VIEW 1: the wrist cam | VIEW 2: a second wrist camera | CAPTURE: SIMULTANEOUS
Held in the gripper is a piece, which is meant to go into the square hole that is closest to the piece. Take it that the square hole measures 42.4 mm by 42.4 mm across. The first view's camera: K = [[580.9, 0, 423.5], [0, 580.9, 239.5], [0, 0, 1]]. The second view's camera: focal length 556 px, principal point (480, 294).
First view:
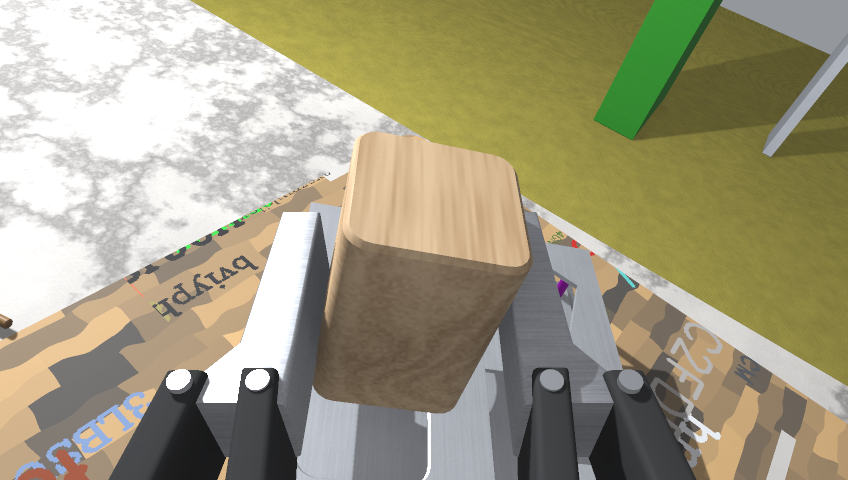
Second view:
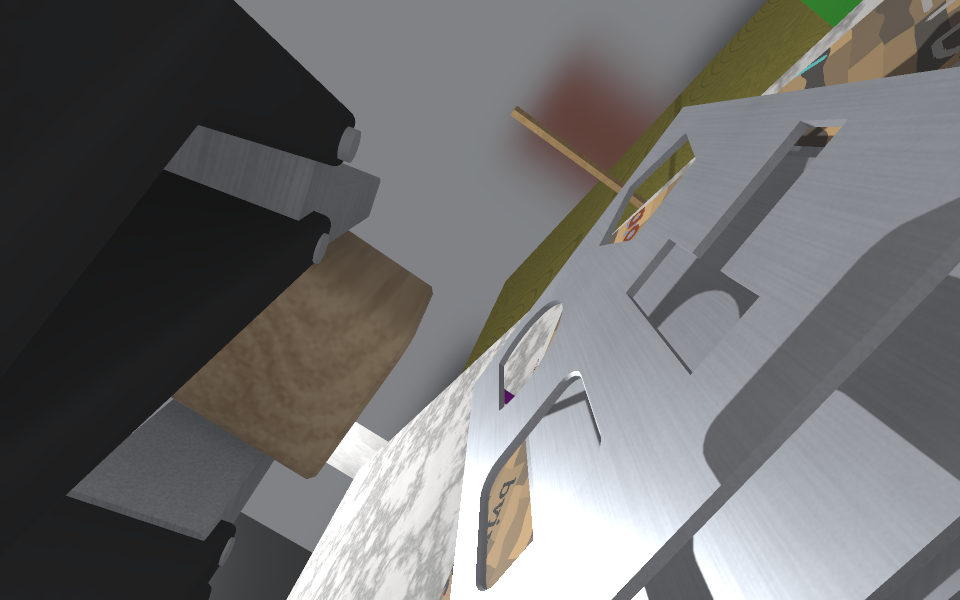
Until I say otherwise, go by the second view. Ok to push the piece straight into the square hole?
Yes. It's lined up and straight, so push it straight in.
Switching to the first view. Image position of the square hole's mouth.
(366, 417)
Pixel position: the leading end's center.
(387, 346)
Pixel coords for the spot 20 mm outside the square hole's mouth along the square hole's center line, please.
(377, 386)
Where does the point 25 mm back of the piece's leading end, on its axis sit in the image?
(407, 290)
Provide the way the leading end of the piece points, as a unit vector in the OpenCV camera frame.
[-0.24, 0.70, 0.68]
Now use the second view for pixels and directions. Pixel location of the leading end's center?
(379, 376)
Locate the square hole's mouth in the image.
(531, 469)
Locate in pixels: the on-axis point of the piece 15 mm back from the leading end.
(321, 339)
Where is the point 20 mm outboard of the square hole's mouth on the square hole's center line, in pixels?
(460, 424)
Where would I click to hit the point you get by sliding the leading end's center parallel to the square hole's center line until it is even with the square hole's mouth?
(529, 471)
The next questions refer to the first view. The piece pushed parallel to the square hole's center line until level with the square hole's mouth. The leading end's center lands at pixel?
(364, 416)
